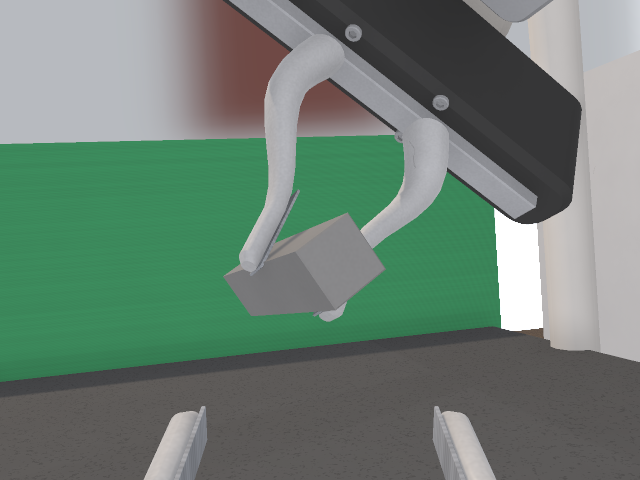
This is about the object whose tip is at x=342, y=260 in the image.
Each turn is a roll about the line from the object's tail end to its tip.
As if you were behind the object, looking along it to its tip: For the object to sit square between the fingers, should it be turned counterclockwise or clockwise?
Clockwise
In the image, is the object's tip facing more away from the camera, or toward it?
Toward
